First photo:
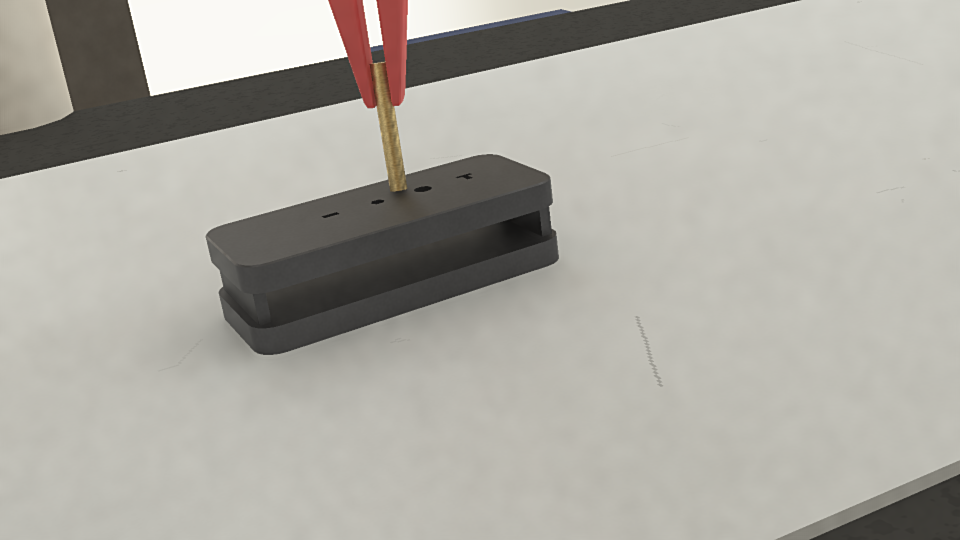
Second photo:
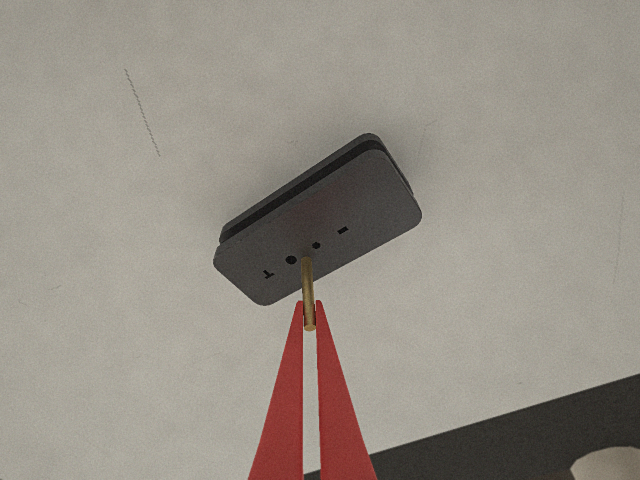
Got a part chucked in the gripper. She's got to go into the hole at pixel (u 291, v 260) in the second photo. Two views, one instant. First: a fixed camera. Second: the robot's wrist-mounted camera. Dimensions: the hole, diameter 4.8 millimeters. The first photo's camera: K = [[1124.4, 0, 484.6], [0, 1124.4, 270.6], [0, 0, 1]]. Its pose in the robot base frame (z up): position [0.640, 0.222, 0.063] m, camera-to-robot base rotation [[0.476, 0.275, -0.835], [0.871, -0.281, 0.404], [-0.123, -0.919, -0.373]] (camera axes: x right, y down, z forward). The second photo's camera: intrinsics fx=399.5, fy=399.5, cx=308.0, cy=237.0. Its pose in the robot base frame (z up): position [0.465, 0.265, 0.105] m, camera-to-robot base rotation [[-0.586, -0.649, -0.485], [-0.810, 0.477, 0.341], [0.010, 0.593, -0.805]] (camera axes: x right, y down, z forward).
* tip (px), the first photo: (398, 189)
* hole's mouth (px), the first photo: (422, 189)
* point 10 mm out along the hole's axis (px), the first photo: (417, 152)
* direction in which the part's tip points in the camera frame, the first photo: [0.14, 0.96, 0.23]
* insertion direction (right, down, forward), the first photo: [0.12, 0.92, 0.37]
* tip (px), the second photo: (306, 260)
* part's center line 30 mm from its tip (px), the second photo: (309, 321)
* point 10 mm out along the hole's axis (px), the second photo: (290, 275)
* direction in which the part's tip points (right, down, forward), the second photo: [-0.05, -0.71, 0.71]
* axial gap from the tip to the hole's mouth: 1 mm
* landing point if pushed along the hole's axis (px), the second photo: (306, 259)
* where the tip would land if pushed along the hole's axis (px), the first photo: (399, 191)

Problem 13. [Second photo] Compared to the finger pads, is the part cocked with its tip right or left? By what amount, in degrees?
left, 2°

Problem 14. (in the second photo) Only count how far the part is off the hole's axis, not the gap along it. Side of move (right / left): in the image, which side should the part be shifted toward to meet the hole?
Left

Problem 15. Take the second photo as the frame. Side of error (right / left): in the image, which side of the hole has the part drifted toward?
Right

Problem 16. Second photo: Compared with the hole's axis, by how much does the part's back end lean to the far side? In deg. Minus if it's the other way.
+9

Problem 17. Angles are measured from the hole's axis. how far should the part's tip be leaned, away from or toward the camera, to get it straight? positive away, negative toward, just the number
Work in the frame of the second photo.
+9°

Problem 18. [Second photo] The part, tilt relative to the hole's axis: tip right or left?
left

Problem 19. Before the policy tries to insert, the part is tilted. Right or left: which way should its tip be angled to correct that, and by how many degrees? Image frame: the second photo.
Right, 2 degrees
